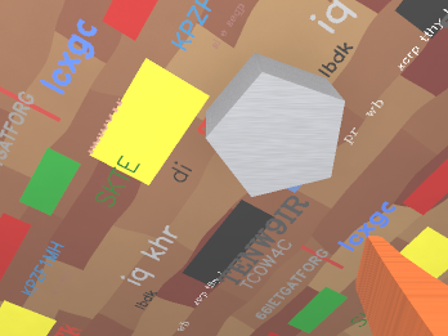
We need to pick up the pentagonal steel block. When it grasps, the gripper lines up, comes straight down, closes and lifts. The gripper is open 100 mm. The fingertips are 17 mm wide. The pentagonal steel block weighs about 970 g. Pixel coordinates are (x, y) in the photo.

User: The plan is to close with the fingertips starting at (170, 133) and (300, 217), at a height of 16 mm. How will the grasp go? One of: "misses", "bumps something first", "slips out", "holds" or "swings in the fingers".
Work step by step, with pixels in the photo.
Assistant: Way in: clear.
The fingers overlap it by 20 mm from their tips.
They meet a corner or a slope.
That's too steep for friction to hold.
Answer: slips out
